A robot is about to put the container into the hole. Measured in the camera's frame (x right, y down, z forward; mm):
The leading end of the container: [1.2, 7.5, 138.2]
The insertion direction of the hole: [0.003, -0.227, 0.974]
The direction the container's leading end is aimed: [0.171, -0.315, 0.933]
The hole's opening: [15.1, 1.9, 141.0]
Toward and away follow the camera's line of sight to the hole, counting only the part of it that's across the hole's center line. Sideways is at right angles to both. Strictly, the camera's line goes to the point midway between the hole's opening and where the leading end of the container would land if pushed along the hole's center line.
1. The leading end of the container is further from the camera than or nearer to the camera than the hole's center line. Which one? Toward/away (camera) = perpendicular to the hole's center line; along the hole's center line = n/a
Further

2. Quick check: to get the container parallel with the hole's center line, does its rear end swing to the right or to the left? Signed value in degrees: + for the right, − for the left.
11

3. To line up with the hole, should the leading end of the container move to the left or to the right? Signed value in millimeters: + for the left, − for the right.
-14.6
